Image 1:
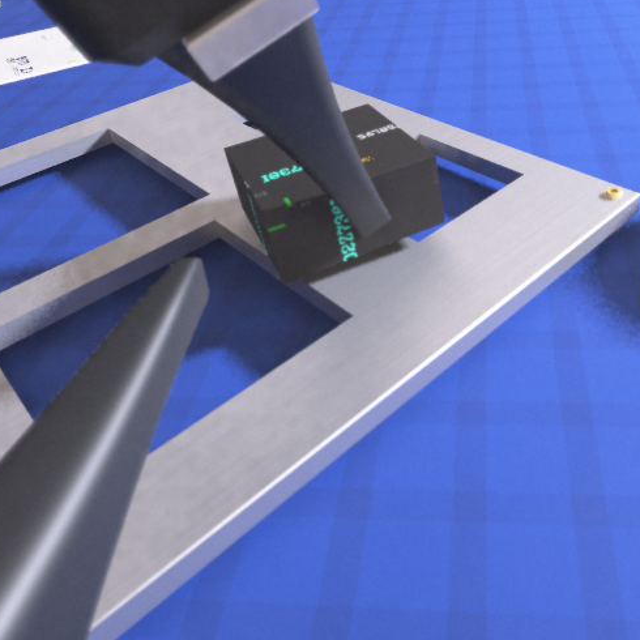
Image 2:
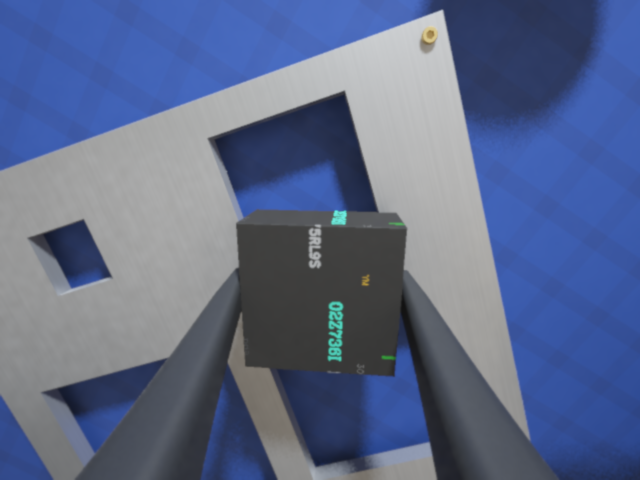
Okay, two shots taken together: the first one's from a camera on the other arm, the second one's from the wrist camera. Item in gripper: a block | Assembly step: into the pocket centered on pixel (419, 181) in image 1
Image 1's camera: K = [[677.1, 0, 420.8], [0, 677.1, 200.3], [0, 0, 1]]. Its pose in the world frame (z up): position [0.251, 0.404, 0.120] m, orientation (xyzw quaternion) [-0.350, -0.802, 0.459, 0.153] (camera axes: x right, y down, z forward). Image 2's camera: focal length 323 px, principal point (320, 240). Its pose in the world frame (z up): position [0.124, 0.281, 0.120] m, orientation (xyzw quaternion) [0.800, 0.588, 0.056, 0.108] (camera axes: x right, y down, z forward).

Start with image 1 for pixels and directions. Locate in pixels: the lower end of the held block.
(338, 215)

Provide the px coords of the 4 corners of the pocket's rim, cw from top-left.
(315, 187), (419, 133), (524, 174), (418, 242)

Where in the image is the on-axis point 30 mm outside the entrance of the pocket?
(411, 92)

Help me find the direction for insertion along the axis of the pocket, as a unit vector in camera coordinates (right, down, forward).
[0.08, 0.84, 0.53]

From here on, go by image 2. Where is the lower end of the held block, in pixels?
(324, 275)

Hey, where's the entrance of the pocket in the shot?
(297, 185)

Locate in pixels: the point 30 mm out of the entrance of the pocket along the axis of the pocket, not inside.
(284, 194)

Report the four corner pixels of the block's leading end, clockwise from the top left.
(257, 209), (396, 212), (387, 337), (262, 330)

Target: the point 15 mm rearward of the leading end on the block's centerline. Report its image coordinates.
(320, 295)

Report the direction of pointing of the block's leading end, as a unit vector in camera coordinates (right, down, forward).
[0.09, -0.27, 0.96]

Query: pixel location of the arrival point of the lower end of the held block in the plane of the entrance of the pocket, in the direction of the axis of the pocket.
(324, 272)

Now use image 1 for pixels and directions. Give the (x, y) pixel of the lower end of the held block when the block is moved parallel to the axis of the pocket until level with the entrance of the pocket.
(339, 225)

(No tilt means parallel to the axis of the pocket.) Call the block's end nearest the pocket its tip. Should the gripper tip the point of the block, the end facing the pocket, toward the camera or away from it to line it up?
Away from it

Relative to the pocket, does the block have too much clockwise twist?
Yes.

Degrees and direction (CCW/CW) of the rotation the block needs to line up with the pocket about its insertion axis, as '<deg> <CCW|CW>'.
18 CCW

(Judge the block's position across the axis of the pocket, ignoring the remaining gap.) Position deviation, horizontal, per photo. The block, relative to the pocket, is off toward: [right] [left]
Left

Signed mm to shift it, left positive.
-25.2 mm

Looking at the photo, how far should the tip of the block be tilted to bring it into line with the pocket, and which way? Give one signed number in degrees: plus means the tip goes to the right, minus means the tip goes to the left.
-3°

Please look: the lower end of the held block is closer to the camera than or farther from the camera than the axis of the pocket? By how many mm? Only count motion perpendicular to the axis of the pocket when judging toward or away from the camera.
19.1 mm closer

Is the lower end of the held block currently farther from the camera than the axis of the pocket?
No

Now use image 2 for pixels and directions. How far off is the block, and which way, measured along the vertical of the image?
30.3 mm toward the bottom
